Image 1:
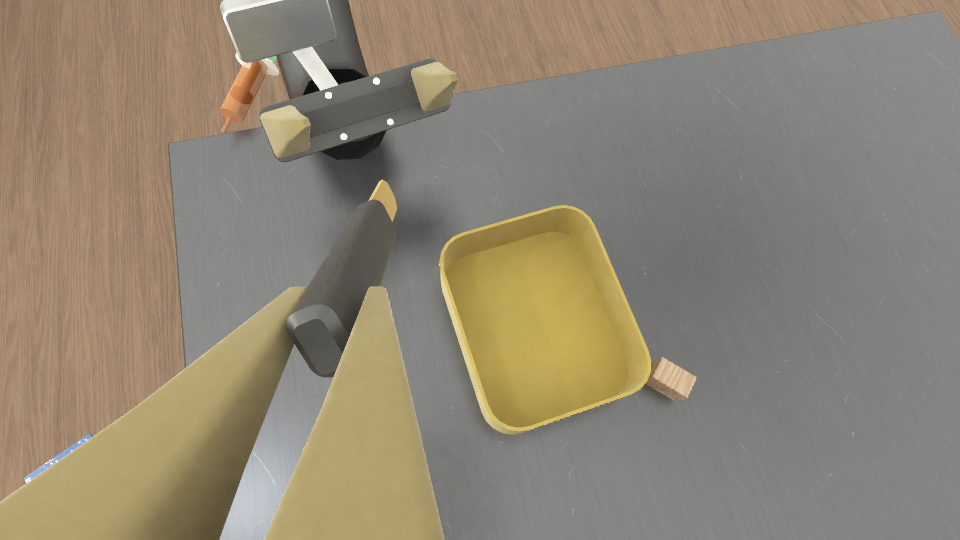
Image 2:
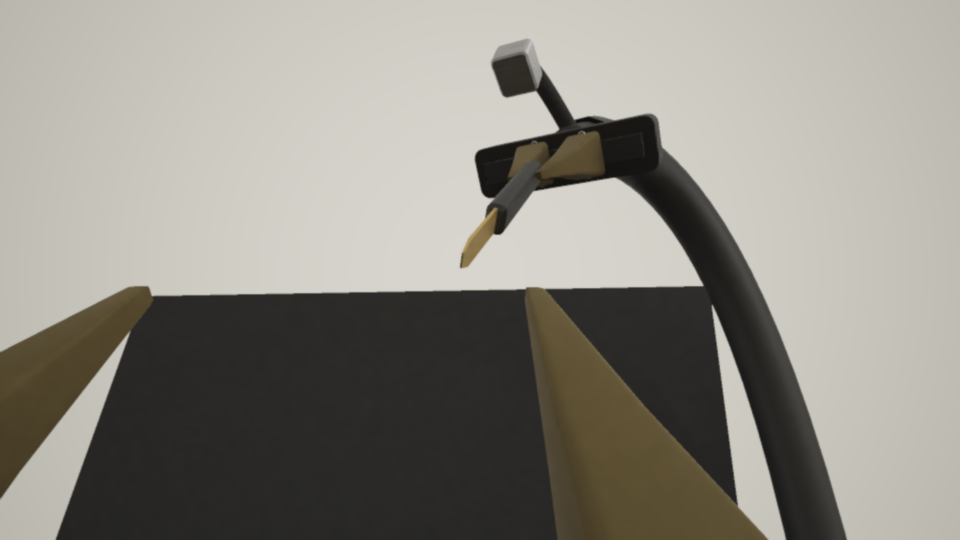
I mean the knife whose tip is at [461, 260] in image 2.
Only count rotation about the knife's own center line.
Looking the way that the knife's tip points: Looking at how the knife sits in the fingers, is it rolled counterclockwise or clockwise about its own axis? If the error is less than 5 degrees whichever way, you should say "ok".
counterclockwise
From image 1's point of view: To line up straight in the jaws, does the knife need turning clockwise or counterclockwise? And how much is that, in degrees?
24 degrees clockwise
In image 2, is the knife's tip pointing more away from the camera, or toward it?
toward
